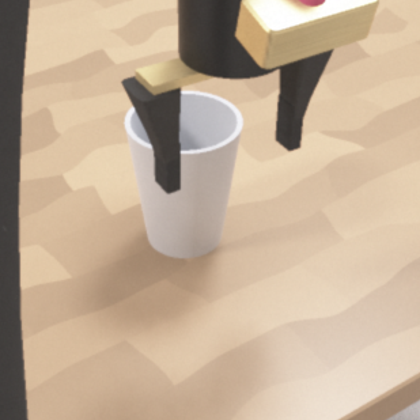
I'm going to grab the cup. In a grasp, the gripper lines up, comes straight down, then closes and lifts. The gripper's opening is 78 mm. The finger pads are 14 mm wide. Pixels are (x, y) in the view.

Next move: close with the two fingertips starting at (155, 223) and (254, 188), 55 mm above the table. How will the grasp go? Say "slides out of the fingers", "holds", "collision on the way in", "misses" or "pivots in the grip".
slides out of the fingers
